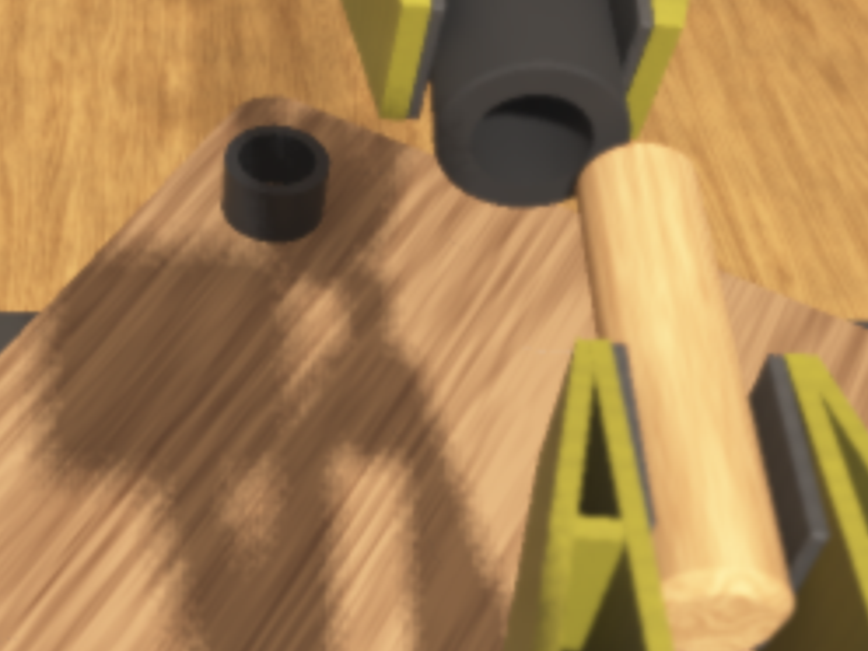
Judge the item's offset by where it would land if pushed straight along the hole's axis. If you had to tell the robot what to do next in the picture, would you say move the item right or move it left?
I'd say move it left.
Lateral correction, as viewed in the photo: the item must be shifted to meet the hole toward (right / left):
Left
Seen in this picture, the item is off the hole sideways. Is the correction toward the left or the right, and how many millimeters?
Toward the left, 8.5 mm
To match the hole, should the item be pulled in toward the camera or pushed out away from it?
Pulled in
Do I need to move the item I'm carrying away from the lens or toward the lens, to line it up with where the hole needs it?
I need to move it toward the lens.
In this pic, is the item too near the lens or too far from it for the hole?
Too far
